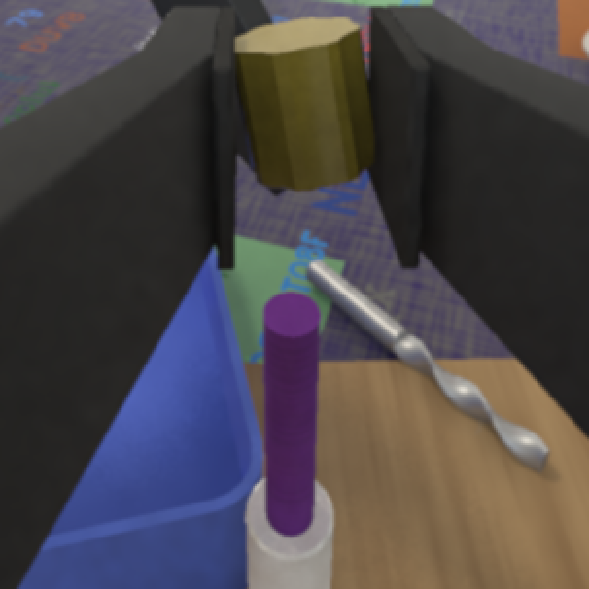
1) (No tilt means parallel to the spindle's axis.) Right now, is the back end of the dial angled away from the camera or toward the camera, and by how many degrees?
Away from the camera, 14 degrees
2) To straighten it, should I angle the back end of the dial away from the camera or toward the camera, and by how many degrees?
Toward the camera, 14 degrees
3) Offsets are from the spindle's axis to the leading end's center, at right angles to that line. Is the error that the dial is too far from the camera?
No
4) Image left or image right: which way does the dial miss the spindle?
Image right
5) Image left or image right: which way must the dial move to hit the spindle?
Image left
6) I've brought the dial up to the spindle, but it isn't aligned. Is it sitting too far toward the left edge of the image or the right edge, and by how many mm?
The right edge, 2.9 mm
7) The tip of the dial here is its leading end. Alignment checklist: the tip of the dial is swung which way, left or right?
right
